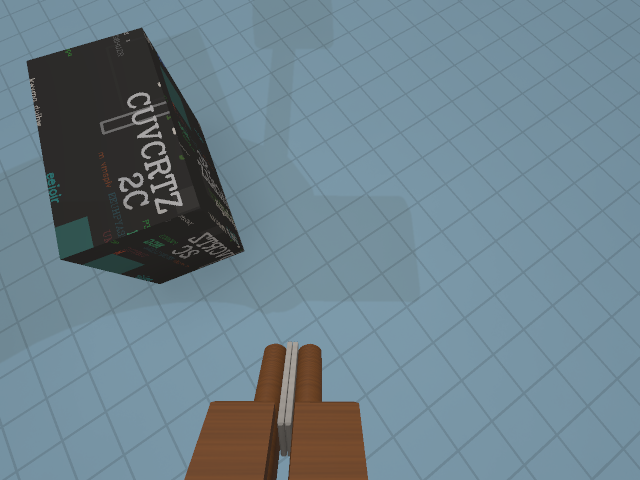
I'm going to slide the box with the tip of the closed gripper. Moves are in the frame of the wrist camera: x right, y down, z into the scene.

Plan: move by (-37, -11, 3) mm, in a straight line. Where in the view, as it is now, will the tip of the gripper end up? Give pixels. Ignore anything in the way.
(203, 327)

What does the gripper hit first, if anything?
Nothing

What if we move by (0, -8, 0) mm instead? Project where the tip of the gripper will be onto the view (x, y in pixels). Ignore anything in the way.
(293, 336)

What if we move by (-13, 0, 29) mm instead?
(272, 333)

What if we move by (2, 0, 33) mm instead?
(302, 331)
